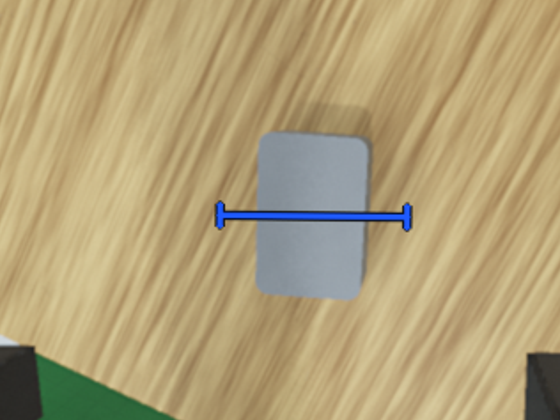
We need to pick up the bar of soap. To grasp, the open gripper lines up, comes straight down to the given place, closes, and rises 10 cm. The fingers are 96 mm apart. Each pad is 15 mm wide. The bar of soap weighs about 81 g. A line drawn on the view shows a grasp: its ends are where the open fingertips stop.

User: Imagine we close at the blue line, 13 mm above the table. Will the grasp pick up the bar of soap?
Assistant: Yes
